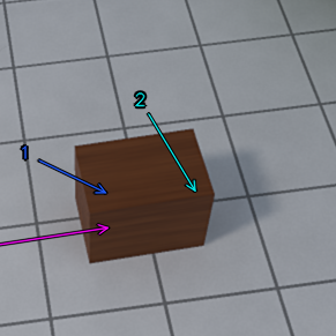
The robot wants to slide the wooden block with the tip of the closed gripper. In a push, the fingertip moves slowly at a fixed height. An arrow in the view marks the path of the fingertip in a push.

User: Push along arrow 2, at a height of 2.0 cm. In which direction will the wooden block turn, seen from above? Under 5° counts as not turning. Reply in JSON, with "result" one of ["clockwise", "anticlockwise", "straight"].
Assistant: {"result": "clockwise"}
